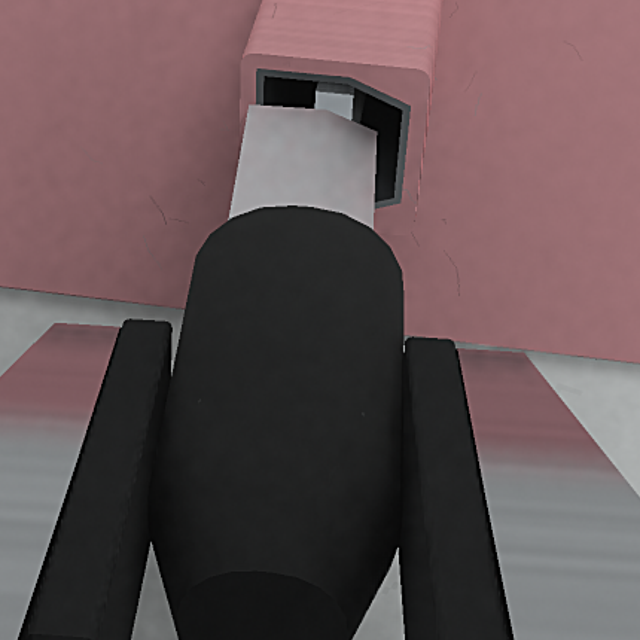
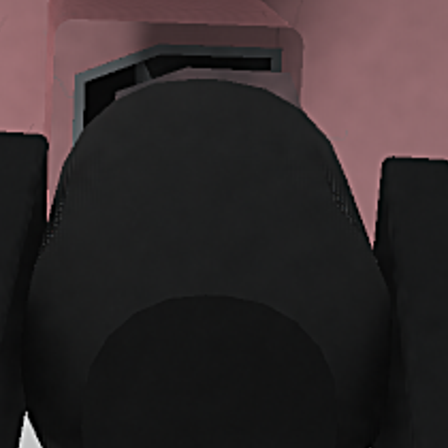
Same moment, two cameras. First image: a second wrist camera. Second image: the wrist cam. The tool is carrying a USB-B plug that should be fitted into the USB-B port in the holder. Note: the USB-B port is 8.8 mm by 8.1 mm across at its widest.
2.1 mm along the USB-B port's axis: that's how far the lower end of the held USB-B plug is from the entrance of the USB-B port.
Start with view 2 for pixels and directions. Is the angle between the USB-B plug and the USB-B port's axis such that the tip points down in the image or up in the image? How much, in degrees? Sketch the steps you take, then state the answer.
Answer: Tip at (198, 159)
30 mm back along its center line: (207, 369)
If it were straight, that would be at (290, 343)
The difference has a component of 25.0 px down in the image
At about 33.81 px/mm, that's 25.0 / 33.81 = 0.7 mm
Its back end leans asin(0.7 / 30) = 1° that way, so its tip points up in the image
Answer: Up, 1°

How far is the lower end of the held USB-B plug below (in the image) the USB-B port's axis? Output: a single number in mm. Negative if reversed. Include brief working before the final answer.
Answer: Tip at (198, 159), USB-B port at (174, 154)
Gap along the axis ≈ 2.1 mm
Pushed straight in, it lands at (194, 151)
Its miss has a component of 2.5 px up in the image
Scale that way ≈ 22.55 px/mm
Offset = 2.5 / 22.55 = 0.1 mm
Answer: -0.1

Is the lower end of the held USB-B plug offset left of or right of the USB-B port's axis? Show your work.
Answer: Tip at (198, 159), USB-B port at (174, 154)
Gap along the axis ≈ 2.1 mm
Pushed straight in, it lands at (194, 151)
Its miss has a component of 20.4 px right
Scale that way ≈ 22.83 px/mm
Offset = 20.4 / 22.83 = 0.9 mm
Answer: Right
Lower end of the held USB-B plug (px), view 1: (310, 167)
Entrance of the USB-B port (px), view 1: (329, 147)
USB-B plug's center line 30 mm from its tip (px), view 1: (270, 545)
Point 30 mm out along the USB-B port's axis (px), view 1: (243, 517)
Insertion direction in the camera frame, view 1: [0.18, -0.63, 0.76]
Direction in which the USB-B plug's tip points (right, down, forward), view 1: [0.10, -0.62, 0.78]
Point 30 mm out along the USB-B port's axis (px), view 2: (251, 329)
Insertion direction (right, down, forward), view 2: [-0.05, -0.17, 0.98]
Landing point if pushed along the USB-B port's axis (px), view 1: (314, 148)
